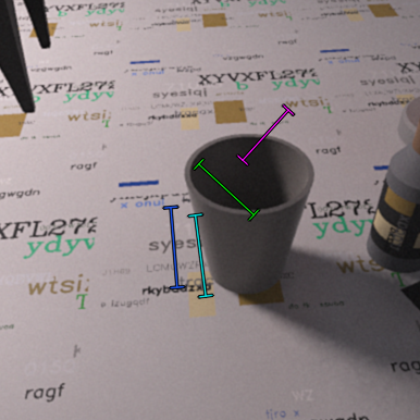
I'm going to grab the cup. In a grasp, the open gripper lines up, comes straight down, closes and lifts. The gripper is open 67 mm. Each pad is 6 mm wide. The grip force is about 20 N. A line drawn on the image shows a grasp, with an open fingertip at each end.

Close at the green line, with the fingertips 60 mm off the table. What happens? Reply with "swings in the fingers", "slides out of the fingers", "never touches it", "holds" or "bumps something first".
holds
